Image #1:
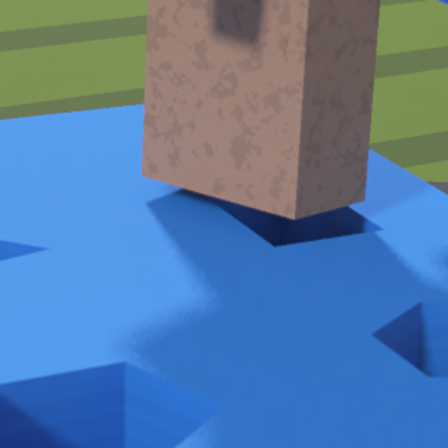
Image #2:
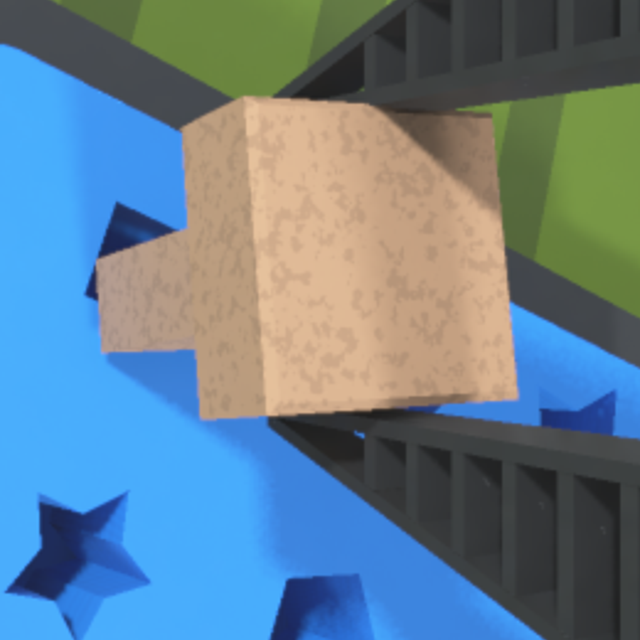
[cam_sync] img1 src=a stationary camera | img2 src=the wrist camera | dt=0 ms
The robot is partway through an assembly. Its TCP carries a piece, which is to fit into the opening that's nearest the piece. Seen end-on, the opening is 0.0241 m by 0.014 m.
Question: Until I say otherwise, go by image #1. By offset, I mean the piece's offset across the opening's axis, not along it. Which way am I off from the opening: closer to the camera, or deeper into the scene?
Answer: Closer to the camera.
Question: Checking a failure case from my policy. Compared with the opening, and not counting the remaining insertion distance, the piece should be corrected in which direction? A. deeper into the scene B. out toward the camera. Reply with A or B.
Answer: A
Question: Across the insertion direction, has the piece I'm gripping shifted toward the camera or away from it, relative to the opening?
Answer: It has shifted toward the camera.
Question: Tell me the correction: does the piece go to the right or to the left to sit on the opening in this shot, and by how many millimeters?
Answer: To the right, 3 millimeters
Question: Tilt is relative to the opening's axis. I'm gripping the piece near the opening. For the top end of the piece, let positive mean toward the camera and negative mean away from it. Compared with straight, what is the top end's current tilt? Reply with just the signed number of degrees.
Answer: -5
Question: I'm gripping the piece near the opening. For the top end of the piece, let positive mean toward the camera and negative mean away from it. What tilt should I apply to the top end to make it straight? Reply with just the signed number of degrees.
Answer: 5
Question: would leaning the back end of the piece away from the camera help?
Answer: no
